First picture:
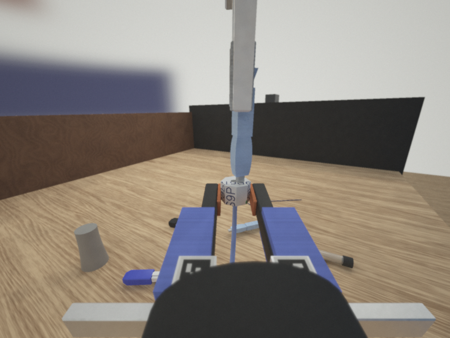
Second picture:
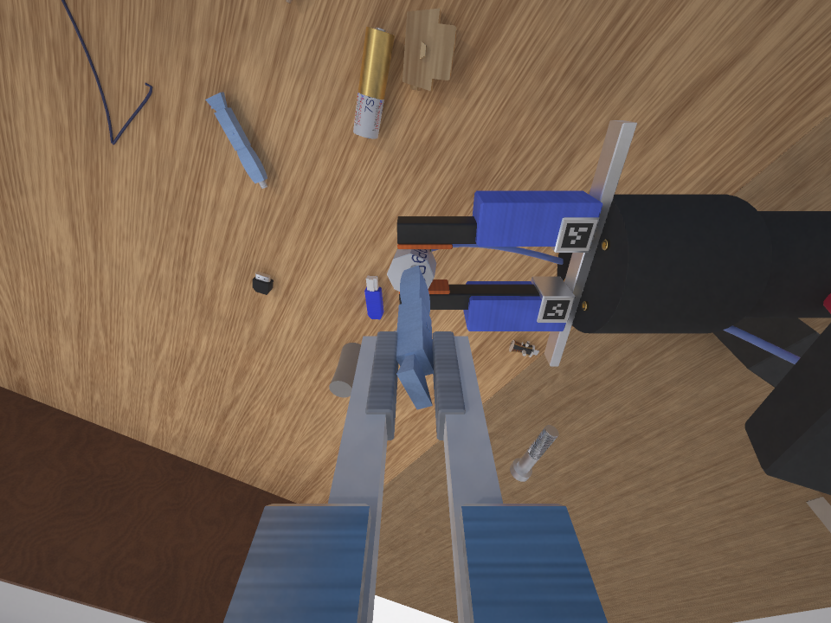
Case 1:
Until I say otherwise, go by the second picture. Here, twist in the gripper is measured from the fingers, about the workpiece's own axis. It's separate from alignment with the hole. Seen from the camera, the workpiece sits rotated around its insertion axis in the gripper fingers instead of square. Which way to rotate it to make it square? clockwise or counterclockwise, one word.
clockwise
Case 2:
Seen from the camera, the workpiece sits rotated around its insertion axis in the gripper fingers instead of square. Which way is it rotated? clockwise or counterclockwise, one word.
counterclockwise
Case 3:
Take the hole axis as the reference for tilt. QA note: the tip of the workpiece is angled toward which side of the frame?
Left
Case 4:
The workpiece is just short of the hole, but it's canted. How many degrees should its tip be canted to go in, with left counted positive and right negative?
-7°
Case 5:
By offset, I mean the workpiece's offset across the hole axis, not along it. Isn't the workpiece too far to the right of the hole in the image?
Yes
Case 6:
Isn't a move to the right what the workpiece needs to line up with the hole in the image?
No
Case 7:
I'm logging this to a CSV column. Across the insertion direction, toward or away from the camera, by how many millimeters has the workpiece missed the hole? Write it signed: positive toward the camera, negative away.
4.0
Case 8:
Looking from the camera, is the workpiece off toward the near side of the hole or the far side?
Near side
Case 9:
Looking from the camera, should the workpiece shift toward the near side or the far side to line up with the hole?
Far side
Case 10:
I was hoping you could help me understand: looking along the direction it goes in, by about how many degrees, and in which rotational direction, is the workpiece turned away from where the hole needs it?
21° counterclockwise
